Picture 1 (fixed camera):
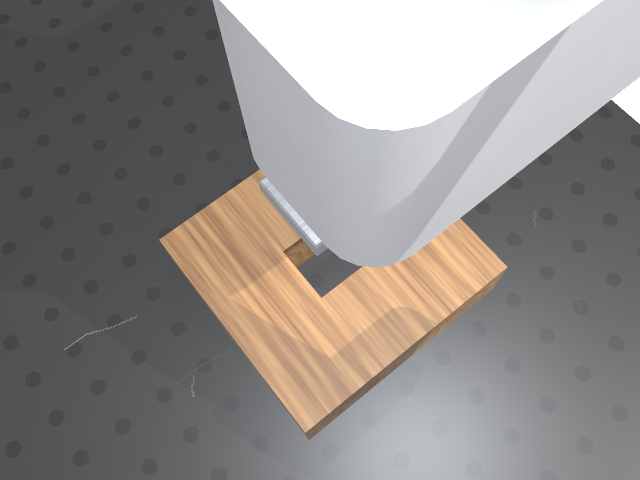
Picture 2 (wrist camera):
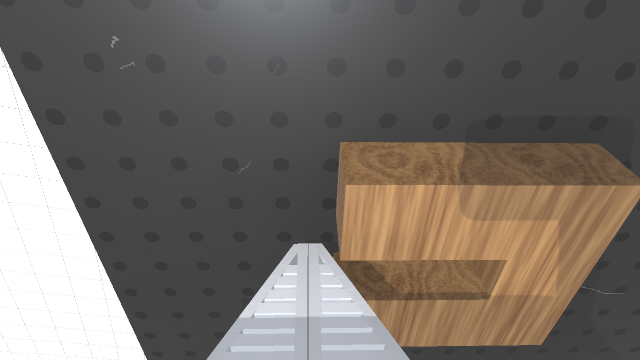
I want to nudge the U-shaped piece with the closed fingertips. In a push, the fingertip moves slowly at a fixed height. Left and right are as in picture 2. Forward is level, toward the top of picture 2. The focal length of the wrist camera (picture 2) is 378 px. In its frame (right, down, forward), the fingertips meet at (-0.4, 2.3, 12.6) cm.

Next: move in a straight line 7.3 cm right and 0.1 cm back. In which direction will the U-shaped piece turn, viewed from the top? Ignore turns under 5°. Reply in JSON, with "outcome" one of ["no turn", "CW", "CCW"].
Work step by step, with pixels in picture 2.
The push goes from (308, 248) to (523, 246).
In picture 2, it goes mostly right.
The center of mass is at (460, 255). Projected to the push's height, it's at (456, 246).
The push's line passes through the center of mass.
Pushing right, through the center of mass, slides it with almost no turn.
Answer: {"outcome": "no turn"}

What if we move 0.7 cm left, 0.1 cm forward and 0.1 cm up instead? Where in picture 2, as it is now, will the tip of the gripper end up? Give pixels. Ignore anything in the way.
(286, 249)

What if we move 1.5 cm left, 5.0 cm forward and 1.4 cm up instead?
(237, 142)
